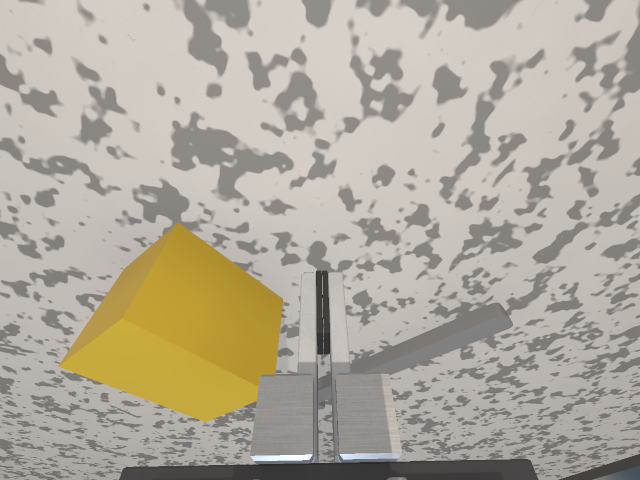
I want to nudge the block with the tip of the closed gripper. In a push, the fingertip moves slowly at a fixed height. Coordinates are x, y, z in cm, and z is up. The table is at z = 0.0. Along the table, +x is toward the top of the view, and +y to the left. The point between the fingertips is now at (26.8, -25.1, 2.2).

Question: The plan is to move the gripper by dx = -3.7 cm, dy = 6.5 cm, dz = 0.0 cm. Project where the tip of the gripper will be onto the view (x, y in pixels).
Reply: (196, 333)

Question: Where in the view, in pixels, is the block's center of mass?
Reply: (192, 326)

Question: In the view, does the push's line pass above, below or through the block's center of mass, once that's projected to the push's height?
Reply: Below it

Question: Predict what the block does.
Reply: It slides, and turns clockwise by about 55° (seen from above).

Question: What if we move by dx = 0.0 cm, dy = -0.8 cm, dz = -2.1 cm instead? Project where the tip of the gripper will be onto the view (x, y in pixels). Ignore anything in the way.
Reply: (336, 252)

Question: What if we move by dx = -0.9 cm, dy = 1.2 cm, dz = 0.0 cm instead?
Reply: (295, 297)

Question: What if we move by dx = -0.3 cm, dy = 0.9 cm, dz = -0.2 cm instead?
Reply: (302, 285)
